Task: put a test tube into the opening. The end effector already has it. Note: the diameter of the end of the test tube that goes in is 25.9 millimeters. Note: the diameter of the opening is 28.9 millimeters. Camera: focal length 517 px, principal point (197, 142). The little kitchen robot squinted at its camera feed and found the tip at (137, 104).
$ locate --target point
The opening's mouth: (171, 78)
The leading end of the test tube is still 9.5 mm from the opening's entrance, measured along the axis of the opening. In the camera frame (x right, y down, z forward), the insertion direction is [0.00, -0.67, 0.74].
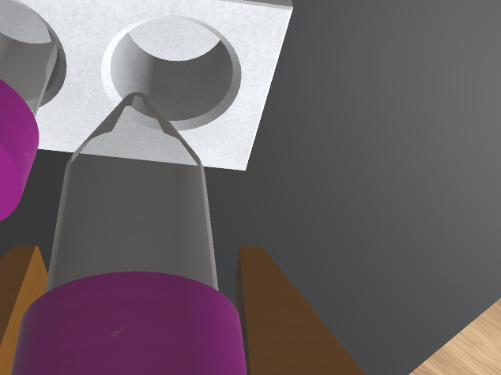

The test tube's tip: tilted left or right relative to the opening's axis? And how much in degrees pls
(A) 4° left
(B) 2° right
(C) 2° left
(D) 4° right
A
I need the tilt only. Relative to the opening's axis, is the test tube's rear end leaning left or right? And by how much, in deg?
4° right
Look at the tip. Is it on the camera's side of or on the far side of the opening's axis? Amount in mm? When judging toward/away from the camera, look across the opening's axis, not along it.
1.2 mm to the far side
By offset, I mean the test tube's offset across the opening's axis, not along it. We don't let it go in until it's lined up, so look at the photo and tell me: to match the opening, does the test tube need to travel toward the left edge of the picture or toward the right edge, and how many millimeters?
Toward the right edge, 7.0 mm
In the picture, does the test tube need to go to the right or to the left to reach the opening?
It needs to go to the right.
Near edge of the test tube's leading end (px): (138, 92)
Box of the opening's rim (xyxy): [109, 22, 233, 125]
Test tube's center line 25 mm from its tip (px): (135, 188)
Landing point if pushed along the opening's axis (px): (141, 78)
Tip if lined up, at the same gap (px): (169, 103)
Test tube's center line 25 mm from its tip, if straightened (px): (125, 187)
